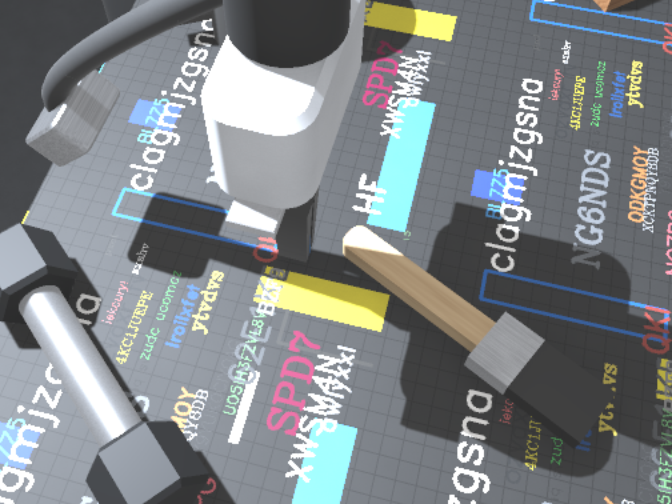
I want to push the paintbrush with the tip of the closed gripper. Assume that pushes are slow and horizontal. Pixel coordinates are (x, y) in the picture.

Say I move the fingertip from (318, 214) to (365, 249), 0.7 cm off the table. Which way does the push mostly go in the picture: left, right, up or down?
right

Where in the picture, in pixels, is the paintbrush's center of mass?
(482, 336)

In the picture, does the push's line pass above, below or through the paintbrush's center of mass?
Through it

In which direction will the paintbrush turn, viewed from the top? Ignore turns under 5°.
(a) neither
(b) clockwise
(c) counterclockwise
a
